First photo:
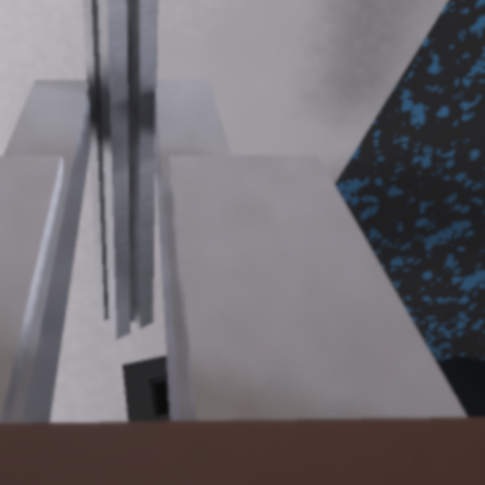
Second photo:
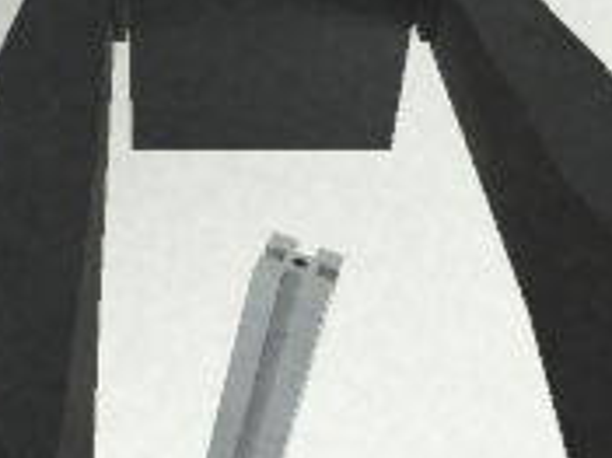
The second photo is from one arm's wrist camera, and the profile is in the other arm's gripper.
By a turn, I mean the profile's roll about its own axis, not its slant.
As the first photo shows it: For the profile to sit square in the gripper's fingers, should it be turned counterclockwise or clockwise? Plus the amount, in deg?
clockwise, 28.9°
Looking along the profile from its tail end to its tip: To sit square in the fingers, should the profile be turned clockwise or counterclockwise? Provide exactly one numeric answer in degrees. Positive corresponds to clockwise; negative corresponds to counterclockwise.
28.9
